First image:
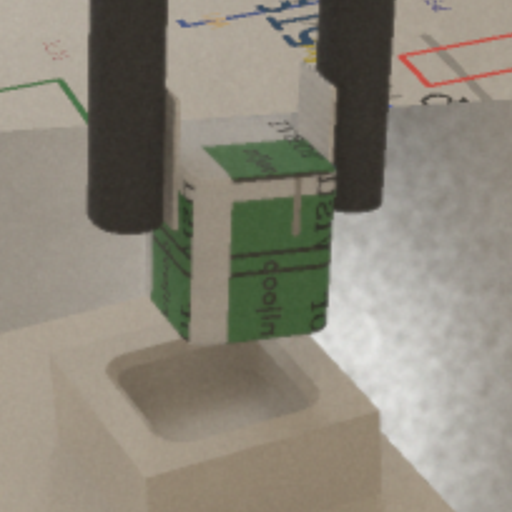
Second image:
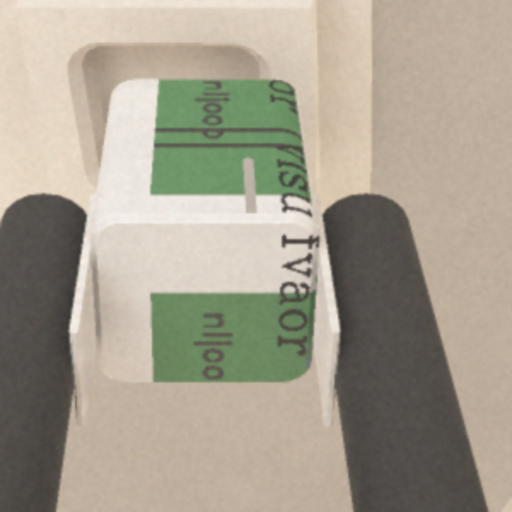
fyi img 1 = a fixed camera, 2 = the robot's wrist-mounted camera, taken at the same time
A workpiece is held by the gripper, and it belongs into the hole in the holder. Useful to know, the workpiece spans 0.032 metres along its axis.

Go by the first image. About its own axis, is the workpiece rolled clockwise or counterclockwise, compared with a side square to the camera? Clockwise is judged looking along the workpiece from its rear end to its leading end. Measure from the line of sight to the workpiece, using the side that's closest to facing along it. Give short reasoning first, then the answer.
Across its leading end, its midline runs from (167, 318) to (300, 304)
Square to the camera, that would run from (163, 307) to (305, 314)
So it's rolled about 21° counterclockwise
So: counterclockwise
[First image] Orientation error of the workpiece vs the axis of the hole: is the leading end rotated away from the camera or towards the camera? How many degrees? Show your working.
Leading end at (234, 311)
30 mm back along its center line: (240, 159)
If it were straight, that would be at (227, 168)
The difference has a component of 9.9 px away from the camera
At about 2.66 px/mm, that's 9.9 / 2.66 = 3.7 mm
Its rear end leans asin(3.7 / 30) = 7° that way, so its leading end points towards the camera
So: 7 degrees towards
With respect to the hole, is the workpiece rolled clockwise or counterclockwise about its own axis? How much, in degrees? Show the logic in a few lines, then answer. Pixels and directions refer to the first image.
Across its leading end, its midline runs from (167, 318) to (300, 304)
Matched to the hole, that would run from (169, 320) to (298, 302)
So it's rolled about 4° clockwise
So: 4 degrees clockwise
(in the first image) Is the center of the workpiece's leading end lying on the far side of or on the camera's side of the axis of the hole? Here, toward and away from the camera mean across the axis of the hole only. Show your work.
The first image: leading end at (234, 311), hole at (212, 381)
The second image: leading end at (204, 154), hole at (173, 125)
Let g be the gap along the axis, d the offset away from the first image's camera, and s the offset to the right in the first image
s ≈ 4.9 mm
In the first image it looks 12.8 mm out along the axis: 0.84 g + 0.54 d = 12.8
In the second image it looks 3.3 mm out along the axis: 0.65 g - 0.76 d + 0.1 s = 3.3
Solving: g = 11.4 mm, d = 6.0 mm
So: far side
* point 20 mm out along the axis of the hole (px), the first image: (206, 289)
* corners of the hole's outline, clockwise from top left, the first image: (109, 363), (250, 325), (317, 399), (171, 441)
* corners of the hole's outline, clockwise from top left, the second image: (75, 52), (257, 53), (265, 193), (99, 189)
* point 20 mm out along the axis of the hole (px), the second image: (154, 210)
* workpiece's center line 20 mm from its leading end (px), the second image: (204, 241)
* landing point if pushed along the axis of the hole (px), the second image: (213, 108)
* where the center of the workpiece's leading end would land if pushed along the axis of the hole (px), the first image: (237, 362)
